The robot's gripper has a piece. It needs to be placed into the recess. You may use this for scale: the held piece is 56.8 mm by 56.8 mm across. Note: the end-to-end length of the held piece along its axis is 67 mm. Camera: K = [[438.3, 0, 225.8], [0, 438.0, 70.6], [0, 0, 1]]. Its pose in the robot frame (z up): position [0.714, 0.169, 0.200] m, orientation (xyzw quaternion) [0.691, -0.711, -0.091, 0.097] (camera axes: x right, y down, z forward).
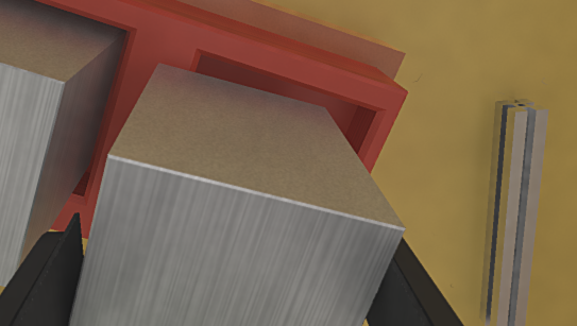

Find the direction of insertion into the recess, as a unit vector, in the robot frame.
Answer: [0.00, 0.00, -1.00]

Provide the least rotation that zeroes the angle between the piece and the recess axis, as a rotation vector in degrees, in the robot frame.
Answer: [0, 0, 0]

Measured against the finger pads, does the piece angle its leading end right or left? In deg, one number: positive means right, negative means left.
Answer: 0

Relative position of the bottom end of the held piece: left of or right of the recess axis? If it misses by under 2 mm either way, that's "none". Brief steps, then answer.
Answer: Leading end at (219, 160), recess at (259, 167)
Gap along the axis ≈ 2.4 mm
Pushed straight in, it lands at (219, 157)
Its miss has a component of 38.4 px left
Scale that way ≈ 2.85 px/mm
Offset = 38.4 / 2.85 = 13.5 mm
Final answer: left

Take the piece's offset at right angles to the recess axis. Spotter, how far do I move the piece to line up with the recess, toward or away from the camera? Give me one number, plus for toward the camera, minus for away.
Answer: -5.1 mm

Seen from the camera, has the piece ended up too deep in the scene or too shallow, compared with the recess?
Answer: Too shallow

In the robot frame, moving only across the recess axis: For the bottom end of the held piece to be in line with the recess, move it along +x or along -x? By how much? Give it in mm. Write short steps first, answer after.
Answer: Move right ≈ 13.5 mm, along [0.06, -1.00, 0.00]
Move farther from the camera ≈ 5.1 mm, along [-1.00, -0.06, 0.00]
x: 13.5 × 0.06 + 5.1 × -1.0 = -4.3 mm
Final answer: 4.3 mm -x

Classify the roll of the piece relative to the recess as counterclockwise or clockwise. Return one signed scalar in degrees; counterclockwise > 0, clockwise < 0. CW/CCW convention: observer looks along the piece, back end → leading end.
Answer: 3

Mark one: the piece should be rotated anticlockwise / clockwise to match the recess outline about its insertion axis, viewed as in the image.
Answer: clockwise

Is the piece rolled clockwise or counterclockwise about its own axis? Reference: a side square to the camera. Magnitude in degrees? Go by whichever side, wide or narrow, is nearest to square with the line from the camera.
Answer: 15° clockwise

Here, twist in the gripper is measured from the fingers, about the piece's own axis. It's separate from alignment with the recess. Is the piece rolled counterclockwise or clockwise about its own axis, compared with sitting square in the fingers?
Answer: clockwise

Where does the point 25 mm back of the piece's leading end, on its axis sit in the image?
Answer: (219, 200)

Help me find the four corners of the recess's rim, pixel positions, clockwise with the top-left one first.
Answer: (200, 55), (379, 113), (310, 264), (146, 218)

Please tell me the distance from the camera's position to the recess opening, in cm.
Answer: 15.9 cm

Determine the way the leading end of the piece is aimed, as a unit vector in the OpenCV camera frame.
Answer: [-0.01, -0.26, 0.96]

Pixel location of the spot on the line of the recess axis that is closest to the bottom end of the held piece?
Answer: (259, 170)

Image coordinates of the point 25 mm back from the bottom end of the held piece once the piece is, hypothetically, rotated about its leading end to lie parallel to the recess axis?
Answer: (219, 200)

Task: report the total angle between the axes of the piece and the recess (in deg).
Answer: 0
